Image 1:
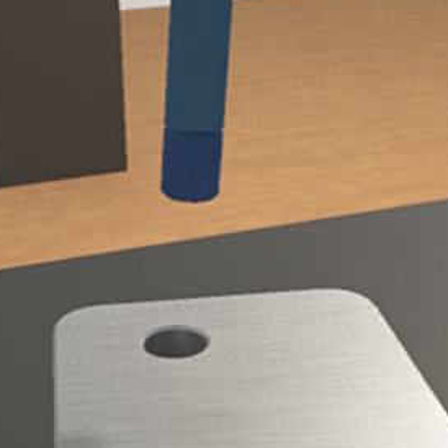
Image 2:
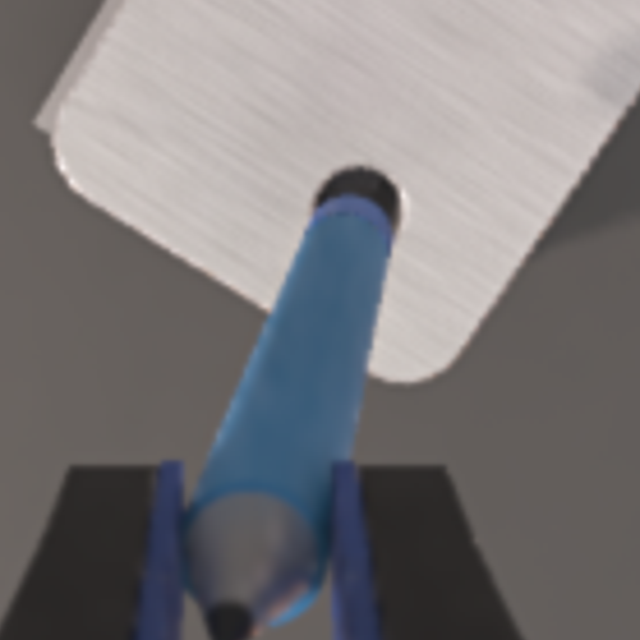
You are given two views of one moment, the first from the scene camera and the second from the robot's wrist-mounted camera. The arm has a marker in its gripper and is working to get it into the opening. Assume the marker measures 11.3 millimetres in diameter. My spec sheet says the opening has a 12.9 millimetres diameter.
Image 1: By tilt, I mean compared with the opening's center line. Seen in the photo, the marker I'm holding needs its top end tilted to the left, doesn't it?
Yes
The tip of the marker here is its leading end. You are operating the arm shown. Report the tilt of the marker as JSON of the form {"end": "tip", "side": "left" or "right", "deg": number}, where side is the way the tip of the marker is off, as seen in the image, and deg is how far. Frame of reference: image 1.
{"end": "tip", "side": "left", "deg": 4.8}
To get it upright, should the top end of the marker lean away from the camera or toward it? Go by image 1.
toward
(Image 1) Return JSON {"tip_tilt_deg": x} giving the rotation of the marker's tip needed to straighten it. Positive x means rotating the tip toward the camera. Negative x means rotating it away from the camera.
{"tip_tilt_deg": -3.3}
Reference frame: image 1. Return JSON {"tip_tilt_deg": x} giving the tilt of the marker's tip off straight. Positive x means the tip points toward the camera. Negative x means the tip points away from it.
{"tip_tilt_deg": 3.3}
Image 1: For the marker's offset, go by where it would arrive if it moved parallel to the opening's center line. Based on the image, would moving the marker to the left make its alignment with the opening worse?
No
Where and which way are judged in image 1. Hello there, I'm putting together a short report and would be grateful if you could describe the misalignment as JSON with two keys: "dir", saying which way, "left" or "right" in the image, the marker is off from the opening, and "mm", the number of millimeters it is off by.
{"dir": "right", "mm": 4}
